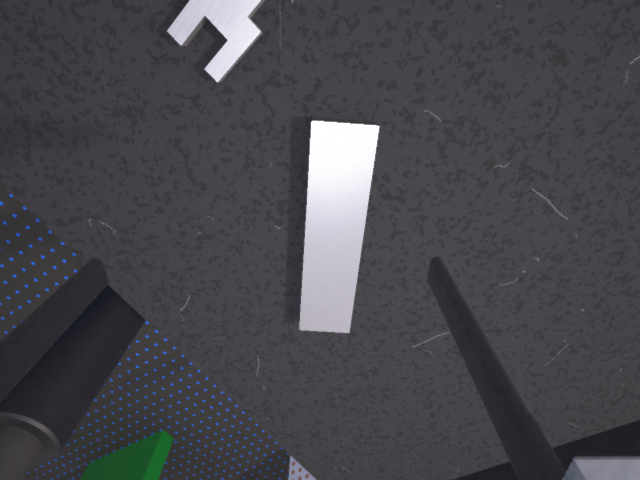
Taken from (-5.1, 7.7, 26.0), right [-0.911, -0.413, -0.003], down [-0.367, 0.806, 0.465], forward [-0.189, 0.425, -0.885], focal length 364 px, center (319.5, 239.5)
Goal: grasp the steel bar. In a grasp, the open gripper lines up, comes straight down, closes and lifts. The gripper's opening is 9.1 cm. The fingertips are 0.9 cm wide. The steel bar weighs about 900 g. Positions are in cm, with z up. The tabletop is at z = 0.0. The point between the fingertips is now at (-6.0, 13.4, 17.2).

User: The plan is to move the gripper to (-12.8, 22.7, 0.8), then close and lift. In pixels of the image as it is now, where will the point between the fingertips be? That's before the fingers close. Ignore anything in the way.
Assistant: (331, 278)

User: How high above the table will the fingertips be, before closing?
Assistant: 0.8 cm

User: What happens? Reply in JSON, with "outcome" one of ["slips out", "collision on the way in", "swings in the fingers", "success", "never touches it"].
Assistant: {"outcome": "swings in the fingers"}

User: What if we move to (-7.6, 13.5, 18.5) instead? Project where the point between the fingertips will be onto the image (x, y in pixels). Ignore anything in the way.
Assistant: (317, 321)

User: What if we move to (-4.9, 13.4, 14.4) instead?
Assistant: (250, 215)
